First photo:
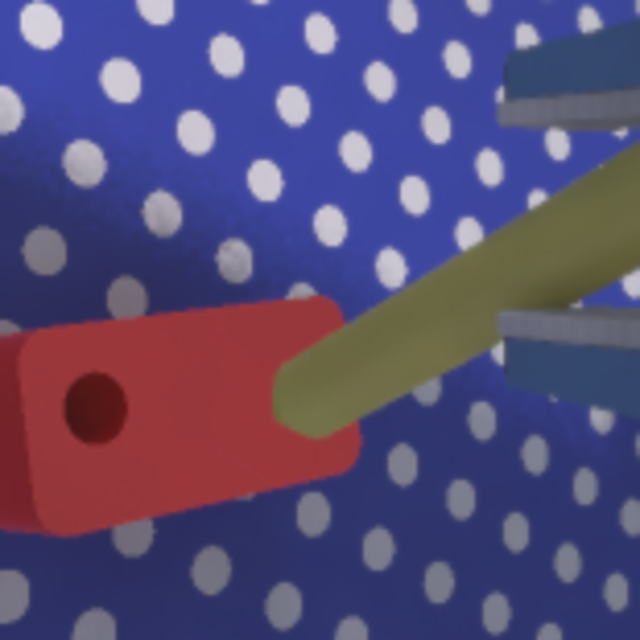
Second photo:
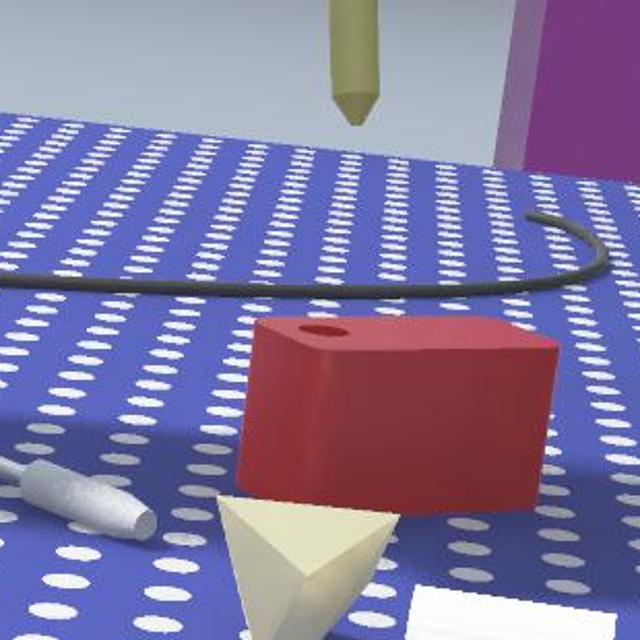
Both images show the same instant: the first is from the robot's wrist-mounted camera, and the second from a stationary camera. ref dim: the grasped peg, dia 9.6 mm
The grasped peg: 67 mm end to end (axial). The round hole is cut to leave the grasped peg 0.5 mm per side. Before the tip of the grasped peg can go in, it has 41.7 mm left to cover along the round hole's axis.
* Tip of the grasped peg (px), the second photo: [356, 125]
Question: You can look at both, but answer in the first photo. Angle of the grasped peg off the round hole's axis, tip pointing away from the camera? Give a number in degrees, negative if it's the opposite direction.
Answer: 1
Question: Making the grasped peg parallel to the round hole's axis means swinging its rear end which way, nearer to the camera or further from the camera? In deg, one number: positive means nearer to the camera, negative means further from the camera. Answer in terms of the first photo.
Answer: -1
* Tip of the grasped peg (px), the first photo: [279, 414]
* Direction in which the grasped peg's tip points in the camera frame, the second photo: [0.03, 1.00, 0.04]
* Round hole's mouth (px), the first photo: [96, 408]
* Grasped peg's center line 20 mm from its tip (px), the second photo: [353, 23]
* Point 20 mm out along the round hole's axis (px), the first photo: [173, 404]
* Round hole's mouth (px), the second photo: [324, 330]
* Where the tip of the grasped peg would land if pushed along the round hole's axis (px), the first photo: [100, 421]
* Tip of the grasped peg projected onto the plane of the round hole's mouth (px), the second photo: [330, 332]
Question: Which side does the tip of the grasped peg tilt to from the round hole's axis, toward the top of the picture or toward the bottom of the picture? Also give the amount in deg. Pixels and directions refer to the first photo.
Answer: Down, 18°
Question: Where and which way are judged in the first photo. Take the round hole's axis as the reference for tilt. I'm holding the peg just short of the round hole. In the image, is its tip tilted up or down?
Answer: Down
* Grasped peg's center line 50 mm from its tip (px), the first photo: [594, 232]
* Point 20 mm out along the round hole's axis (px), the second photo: [336, 232]
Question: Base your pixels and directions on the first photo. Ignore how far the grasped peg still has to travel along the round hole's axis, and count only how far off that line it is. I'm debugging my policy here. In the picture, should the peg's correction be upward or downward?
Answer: Upward
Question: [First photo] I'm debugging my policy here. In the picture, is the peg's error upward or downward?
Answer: Downward
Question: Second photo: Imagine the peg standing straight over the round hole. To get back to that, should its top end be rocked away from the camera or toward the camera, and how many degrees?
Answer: Toward the camera, 15 degrees.
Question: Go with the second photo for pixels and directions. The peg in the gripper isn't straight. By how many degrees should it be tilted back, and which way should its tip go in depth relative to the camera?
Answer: 15°, tip away from the camera
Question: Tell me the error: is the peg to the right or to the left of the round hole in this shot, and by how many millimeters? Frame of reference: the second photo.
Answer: To the right, 1.4 millimeters
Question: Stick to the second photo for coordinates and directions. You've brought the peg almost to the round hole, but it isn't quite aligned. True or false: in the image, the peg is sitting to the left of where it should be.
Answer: False
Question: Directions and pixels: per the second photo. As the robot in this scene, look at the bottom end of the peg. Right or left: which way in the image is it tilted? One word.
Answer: right
